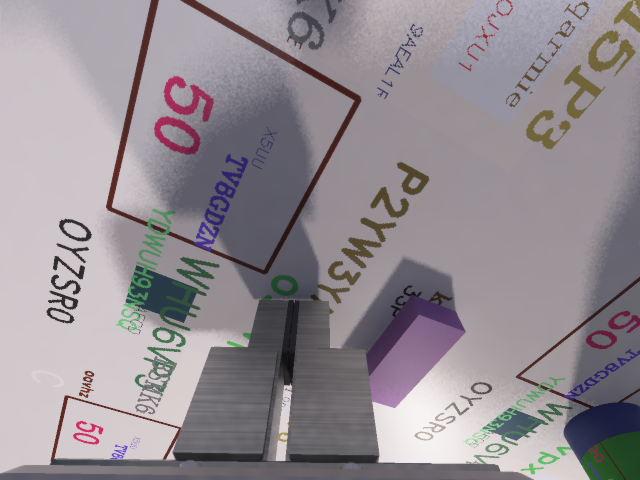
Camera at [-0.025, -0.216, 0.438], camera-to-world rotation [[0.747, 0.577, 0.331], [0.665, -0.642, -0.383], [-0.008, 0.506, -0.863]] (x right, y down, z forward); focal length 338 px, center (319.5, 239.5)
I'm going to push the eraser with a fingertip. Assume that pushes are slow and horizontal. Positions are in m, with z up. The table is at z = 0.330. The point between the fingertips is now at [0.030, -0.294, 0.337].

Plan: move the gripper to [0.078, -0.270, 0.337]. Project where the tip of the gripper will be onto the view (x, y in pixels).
[418, 341]

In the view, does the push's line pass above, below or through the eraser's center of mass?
Above it

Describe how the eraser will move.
It slides, and turns clockwise by about 50° (seen from above).
